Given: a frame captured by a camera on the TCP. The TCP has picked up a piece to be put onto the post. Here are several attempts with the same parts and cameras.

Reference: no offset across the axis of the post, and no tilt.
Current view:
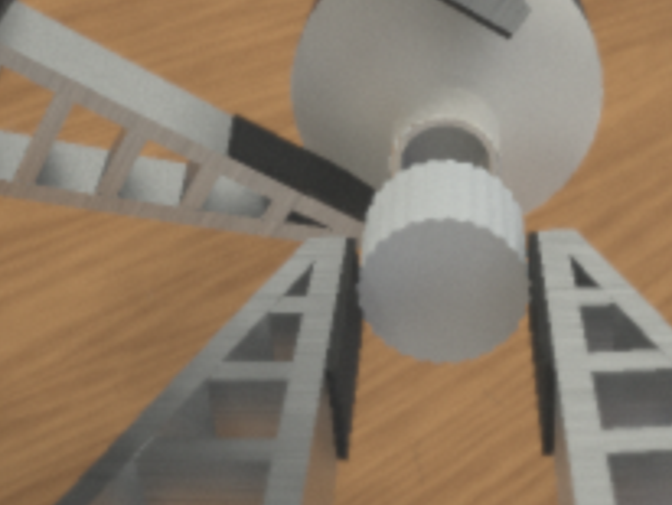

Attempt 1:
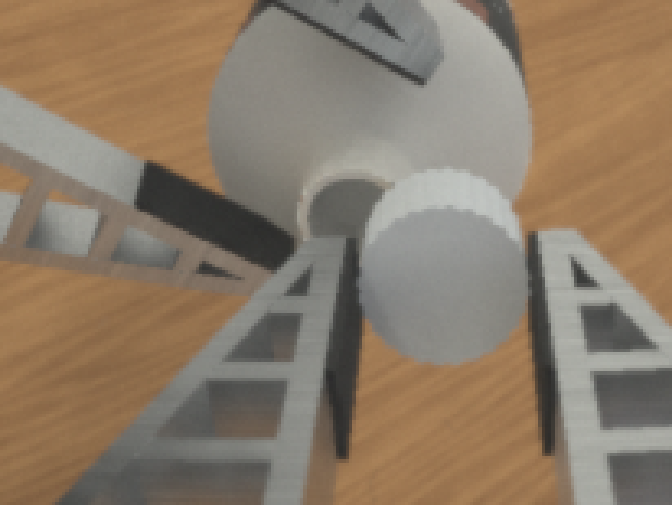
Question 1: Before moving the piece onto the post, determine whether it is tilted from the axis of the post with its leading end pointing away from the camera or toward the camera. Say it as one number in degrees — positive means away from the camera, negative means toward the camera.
+10
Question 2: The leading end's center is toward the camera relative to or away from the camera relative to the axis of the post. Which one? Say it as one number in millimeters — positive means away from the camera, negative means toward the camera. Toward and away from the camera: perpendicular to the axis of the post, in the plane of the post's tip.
-2.5
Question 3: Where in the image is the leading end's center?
(443, 243)
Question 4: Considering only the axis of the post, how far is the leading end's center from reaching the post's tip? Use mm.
8.1 mm

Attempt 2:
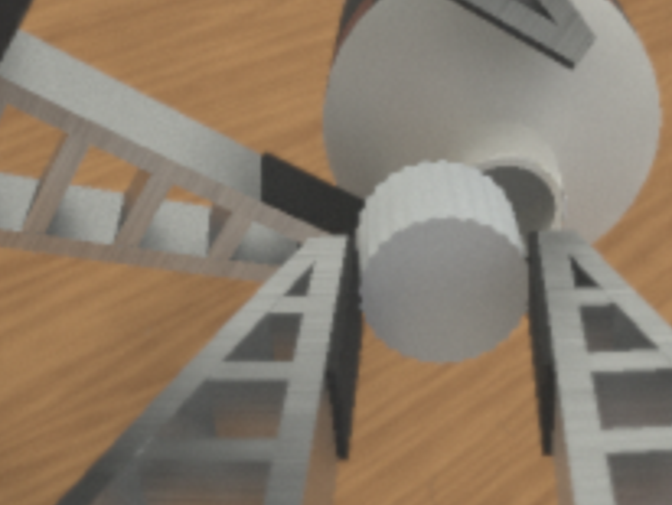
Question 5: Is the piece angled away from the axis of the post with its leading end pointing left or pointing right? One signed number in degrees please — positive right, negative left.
-3
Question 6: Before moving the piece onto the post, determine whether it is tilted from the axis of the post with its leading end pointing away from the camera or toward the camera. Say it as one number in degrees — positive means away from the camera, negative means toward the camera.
0
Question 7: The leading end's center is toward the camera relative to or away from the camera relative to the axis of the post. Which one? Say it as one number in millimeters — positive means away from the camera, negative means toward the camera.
+0.5
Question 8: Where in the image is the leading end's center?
(436, 231)
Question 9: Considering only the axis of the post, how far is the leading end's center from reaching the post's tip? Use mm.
2.8 mm

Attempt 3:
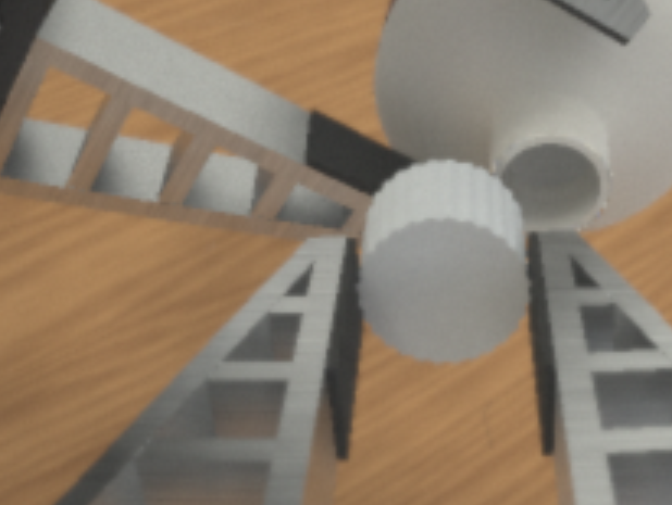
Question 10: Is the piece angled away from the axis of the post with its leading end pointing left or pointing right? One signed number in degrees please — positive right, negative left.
-3
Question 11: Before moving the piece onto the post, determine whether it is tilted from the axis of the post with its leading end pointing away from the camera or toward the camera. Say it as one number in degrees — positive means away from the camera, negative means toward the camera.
+6
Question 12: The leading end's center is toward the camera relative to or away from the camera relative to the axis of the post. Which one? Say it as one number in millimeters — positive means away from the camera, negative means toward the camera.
+4.8
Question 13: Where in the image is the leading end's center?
(444, 230)
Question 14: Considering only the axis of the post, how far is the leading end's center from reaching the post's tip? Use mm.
3.3 mm

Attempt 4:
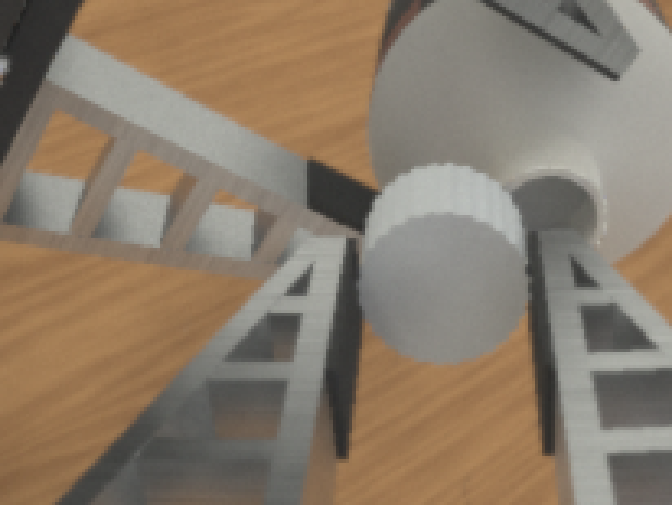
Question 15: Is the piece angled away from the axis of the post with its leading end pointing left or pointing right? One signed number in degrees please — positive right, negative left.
0
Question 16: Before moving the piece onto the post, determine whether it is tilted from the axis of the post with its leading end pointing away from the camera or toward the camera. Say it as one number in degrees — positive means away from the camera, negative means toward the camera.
+4
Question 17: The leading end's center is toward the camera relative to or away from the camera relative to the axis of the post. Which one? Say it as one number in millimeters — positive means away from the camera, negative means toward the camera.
-0.9
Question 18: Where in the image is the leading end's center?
(444, 236)
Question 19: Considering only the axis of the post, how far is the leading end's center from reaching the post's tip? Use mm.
3.8 mm

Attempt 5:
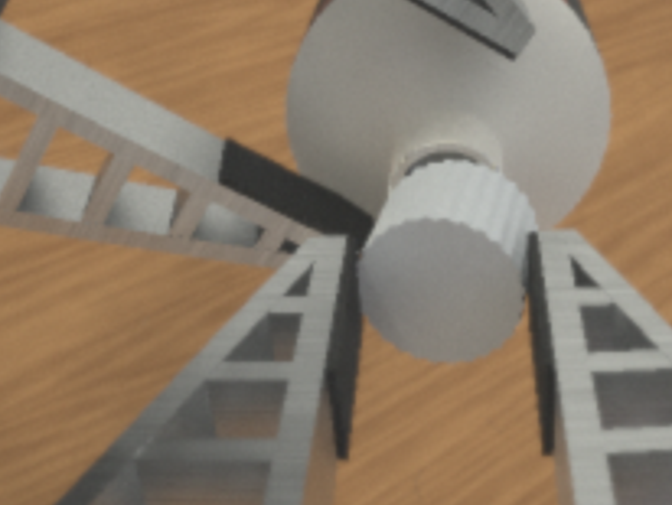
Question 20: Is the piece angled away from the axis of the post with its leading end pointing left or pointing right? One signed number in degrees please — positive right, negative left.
+10
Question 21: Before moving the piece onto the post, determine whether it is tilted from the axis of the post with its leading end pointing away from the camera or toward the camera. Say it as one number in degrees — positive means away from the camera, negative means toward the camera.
-1
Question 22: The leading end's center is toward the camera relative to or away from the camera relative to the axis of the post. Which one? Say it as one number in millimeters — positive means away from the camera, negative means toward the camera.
+0.1
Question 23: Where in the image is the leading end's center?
(460, 231)
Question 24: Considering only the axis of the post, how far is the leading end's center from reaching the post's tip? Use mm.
9.8 mm

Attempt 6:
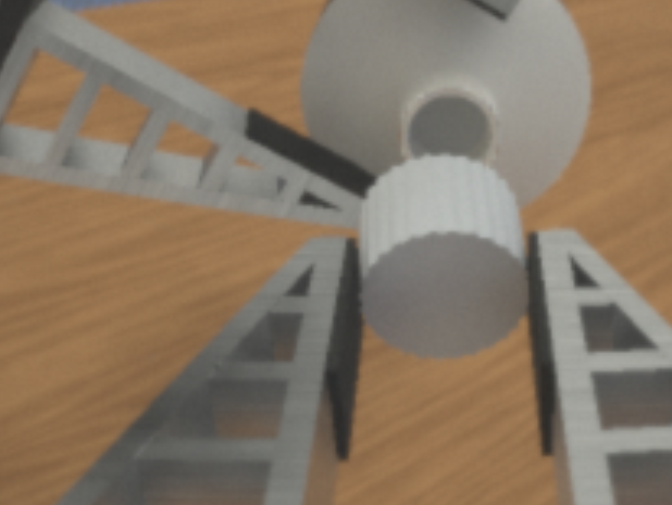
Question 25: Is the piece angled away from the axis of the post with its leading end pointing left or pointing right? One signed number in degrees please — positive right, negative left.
-1
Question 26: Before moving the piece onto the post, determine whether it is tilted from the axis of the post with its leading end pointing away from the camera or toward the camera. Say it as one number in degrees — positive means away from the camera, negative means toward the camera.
-17
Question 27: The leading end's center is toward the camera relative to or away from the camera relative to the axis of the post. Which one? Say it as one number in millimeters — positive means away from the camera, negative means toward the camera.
+1.3
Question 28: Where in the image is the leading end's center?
(438, 219)
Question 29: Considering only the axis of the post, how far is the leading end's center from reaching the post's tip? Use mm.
31.0 mm

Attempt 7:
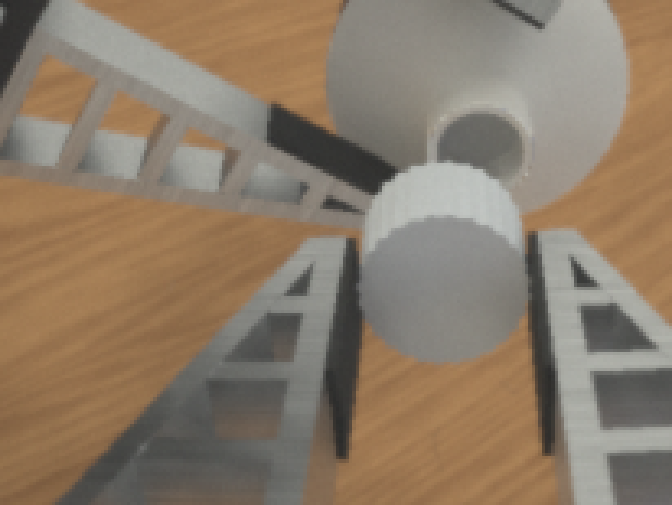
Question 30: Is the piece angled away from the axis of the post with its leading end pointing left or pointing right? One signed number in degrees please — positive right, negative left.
-1
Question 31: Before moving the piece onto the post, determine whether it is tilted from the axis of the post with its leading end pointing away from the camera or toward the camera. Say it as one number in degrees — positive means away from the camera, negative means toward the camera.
+2
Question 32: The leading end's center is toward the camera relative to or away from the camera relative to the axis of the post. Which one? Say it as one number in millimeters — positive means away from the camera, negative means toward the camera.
-0.2
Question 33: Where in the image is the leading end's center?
(443, 233)
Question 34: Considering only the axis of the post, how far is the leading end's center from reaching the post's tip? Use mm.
23.4 mm
